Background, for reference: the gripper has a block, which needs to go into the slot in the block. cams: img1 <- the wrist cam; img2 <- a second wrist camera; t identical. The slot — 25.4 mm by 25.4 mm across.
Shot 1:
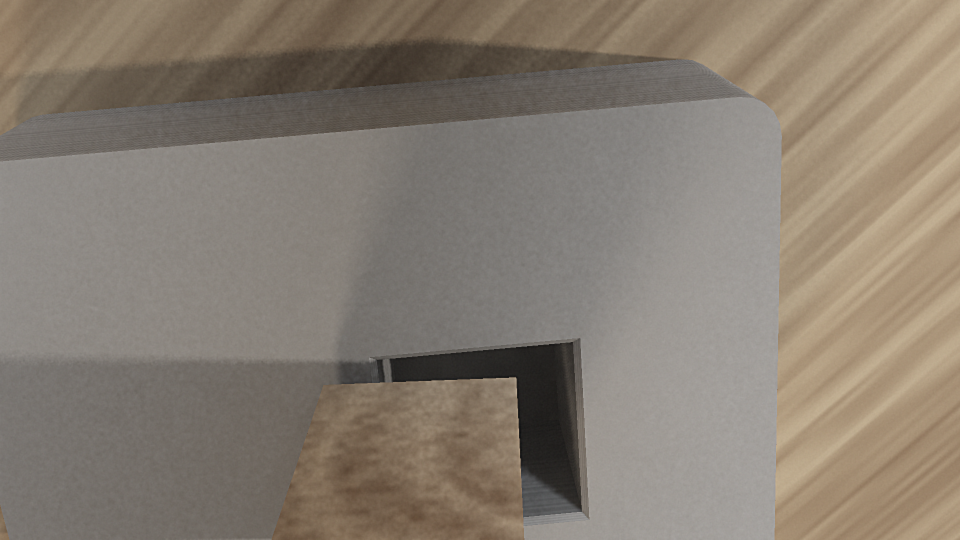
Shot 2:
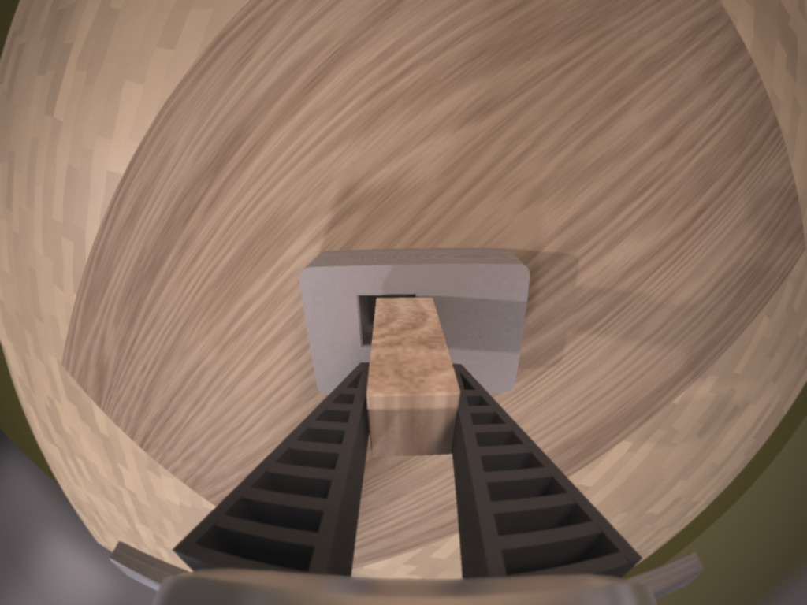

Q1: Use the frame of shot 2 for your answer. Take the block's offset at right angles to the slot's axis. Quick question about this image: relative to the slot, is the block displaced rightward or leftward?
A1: It's displaced rightward.
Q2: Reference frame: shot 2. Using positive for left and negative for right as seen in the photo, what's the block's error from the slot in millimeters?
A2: -7.4 mm
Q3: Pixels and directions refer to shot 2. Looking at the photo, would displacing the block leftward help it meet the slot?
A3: Yes
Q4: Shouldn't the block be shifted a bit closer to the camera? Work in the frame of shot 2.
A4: No
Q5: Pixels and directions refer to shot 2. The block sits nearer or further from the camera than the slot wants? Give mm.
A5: Nearer, 1.8 mm.
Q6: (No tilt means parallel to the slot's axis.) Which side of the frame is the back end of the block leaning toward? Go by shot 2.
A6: Right
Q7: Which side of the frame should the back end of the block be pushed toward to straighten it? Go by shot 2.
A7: Left
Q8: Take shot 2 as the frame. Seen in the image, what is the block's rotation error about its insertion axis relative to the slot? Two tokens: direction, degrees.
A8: clockwise 2
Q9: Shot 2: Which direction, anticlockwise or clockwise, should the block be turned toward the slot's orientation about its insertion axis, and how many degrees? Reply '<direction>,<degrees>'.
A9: anticlockwise,2
